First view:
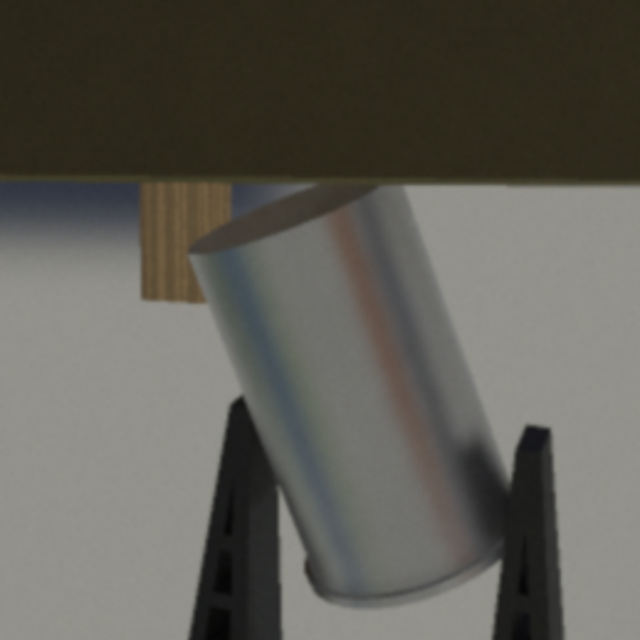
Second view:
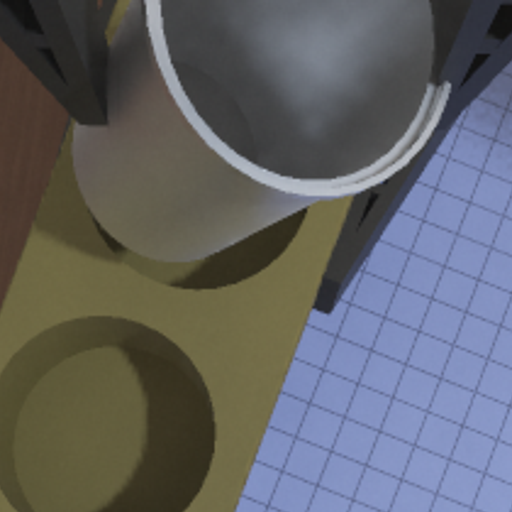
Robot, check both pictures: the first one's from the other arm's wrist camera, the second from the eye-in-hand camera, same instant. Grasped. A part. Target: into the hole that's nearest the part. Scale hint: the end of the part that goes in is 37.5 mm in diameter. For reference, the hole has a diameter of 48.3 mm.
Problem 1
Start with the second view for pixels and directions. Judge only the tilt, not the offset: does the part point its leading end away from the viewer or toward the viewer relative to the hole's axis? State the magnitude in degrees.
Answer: 9.7 deg away
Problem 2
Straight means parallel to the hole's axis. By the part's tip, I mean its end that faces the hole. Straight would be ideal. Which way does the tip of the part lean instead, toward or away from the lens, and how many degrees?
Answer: Away from the lens, 9.7°
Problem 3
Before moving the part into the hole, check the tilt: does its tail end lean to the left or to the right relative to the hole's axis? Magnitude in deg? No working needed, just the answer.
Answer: 18.6 deg right
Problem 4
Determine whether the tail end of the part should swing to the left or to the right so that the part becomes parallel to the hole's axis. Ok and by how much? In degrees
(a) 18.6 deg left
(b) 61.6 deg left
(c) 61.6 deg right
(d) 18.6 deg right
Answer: a
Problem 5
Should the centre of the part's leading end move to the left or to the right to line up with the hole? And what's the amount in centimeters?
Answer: 0.53 cm right
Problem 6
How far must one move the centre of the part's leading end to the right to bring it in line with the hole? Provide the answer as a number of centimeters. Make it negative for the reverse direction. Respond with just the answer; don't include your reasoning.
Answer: 0.53
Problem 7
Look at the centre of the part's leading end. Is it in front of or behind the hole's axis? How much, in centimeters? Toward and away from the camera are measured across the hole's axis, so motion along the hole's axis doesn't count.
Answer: 0.41 cm in front
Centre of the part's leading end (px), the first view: (291, 209)
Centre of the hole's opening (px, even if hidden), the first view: (308, 103)
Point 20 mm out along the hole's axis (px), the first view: (307, 233)
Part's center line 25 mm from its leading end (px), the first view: (342, 345)
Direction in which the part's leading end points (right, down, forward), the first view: [-0.35, -0.86, -0.36]
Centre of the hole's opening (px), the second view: (198, 173)
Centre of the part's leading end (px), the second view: (169, 160)
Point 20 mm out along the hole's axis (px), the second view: (194, 129)
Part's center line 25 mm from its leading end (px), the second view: (210, 119)
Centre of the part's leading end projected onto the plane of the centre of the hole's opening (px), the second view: (175, 196)
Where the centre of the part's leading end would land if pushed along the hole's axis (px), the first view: (290, 100)
